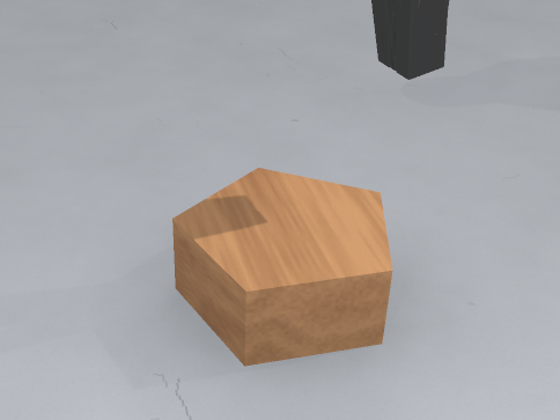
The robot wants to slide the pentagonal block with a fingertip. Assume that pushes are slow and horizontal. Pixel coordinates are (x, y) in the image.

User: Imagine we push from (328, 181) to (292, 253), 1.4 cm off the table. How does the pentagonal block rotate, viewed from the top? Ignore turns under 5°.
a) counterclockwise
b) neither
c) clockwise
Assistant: b
